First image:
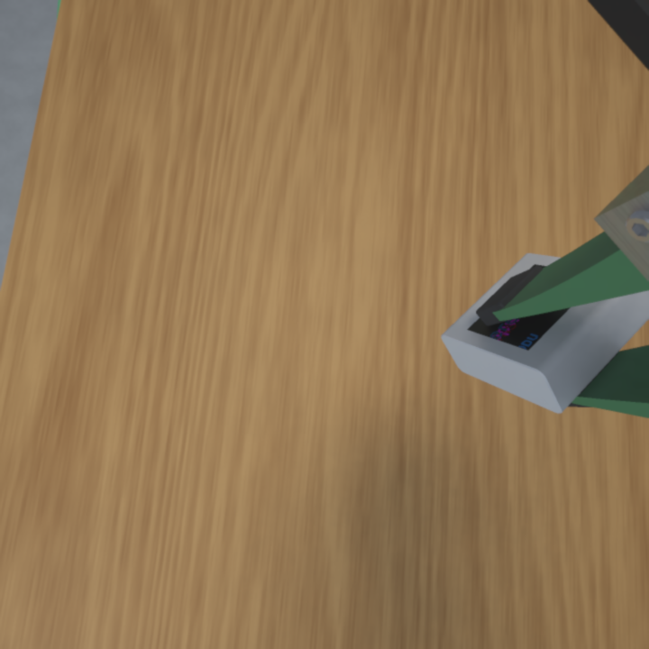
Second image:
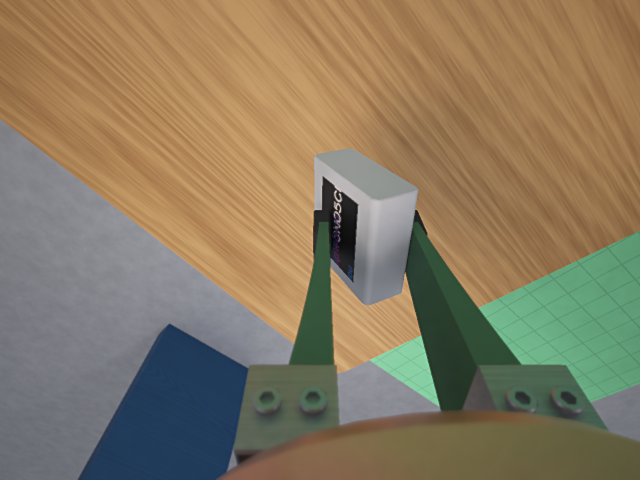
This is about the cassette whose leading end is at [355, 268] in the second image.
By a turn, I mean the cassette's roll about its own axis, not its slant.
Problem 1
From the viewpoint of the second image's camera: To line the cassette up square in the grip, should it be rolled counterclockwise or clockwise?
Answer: Clockwise
